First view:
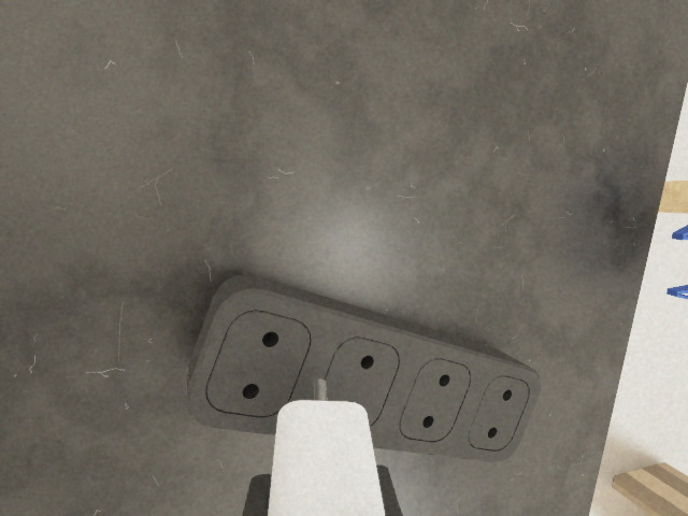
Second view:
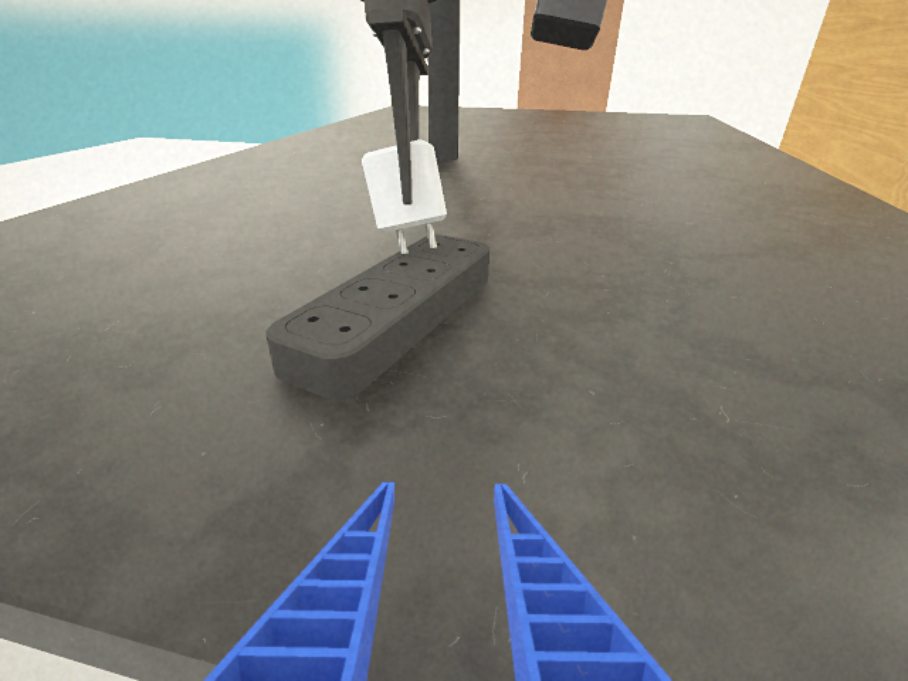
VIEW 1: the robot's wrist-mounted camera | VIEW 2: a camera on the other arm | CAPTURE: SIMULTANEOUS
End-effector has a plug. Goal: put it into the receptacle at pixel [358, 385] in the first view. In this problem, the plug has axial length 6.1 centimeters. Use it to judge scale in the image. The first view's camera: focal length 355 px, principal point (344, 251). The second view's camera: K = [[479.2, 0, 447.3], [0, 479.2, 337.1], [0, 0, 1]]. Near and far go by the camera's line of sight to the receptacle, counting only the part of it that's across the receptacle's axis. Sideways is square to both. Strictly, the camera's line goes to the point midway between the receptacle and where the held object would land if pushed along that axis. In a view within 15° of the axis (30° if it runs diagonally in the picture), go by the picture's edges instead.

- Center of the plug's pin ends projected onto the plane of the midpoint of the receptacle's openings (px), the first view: (314, 398)

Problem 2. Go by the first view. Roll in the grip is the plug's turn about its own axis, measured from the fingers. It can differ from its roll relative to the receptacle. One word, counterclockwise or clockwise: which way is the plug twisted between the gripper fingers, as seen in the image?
clockwise

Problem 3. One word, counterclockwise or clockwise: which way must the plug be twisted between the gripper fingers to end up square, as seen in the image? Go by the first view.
counterclockwise
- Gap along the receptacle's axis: 3.2 mm

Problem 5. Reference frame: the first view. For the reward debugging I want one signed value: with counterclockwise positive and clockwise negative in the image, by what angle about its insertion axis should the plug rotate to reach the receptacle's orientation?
-18.0°

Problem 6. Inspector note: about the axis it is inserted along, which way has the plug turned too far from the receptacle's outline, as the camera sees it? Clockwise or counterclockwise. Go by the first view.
counterclockwise
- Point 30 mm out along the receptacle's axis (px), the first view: (397, 435)
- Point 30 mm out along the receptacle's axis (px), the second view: (415, 217)

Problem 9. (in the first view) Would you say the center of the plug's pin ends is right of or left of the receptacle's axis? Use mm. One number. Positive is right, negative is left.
-15.9
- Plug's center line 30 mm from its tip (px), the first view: (319, 487)

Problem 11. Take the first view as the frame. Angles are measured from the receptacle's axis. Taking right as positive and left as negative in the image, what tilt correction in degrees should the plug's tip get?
-20.3°

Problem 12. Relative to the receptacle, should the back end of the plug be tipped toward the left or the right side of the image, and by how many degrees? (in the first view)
Toward the right side, 20.3 degrees
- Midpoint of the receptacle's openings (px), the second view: (417, 267)
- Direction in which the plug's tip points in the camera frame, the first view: [-0.09, -0.40, 0.91]
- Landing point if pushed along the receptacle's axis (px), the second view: (419, 256)
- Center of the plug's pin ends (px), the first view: (317, 403)

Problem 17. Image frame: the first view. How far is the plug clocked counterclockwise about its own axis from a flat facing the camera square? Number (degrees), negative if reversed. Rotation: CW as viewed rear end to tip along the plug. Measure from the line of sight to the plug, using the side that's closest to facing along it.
-6.9
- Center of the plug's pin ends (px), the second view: (419, 251)

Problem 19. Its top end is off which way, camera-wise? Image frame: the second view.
Away from the camera.

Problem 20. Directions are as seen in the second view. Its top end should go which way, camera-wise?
Toward the camera.
